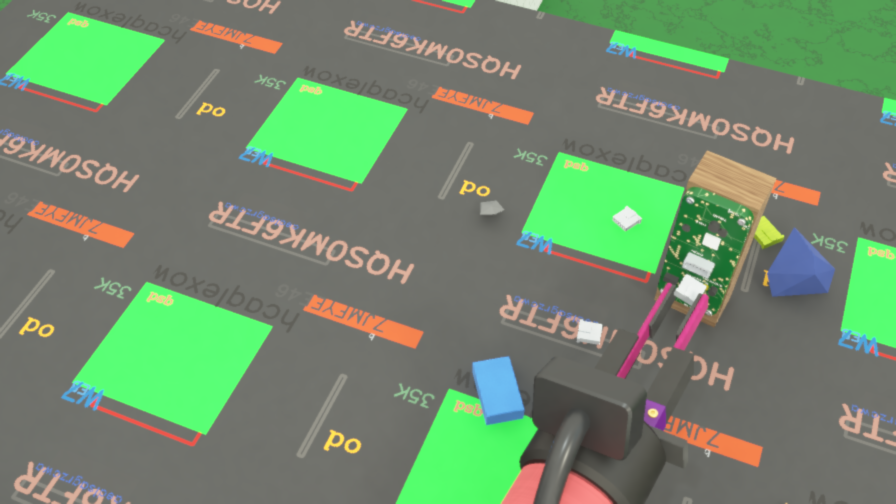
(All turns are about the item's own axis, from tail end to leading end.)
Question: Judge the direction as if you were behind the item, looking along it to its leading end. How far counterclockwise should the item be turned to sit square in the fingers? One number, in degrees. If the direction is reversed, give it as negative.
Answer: 24
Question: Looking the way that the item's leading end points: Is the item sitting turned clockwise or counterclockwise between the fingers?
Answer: Clockwise
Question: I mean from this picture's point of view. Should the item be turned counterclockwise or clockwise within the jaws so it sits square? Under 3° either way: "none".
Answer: Counterclockwise
